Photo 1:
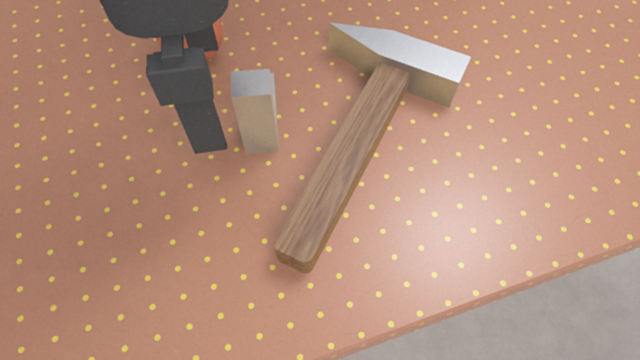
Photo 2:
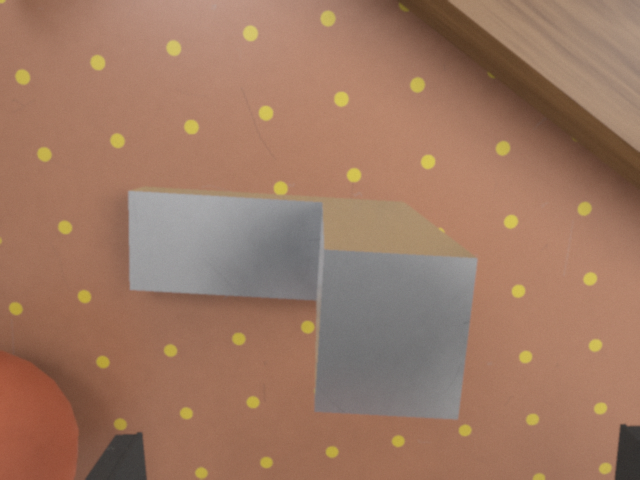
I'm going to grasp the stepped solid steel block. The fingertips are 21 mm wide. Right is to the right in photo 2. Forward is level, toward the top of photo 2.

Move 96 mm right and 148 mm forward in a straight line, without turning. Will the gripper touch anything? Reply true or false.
true
